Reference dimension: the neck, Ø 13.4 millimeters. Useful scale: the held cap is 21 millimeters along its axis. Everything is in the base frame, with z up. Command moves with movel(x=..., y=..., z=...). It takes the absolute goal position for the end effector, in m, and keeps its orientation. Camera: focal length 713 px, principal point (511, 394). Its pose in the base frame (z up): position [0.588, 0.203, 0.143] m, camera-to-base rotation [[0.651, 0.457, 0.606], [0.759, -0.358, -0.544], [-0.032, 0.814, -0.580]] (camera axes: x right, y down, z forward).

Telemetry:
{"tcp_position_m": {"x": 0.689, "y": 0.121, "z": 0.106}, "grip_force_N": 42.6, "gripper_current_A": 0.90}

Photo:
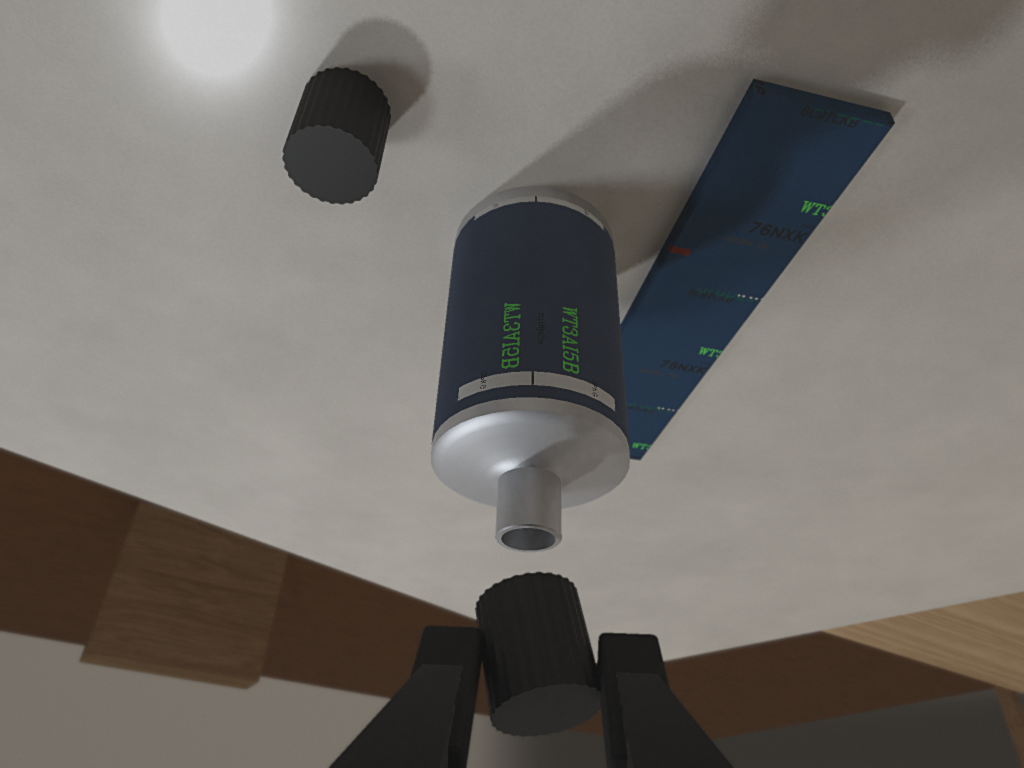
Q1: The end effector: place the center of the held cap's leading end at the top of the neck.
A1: movel(x=0.691, y=0.120, z=0.093)
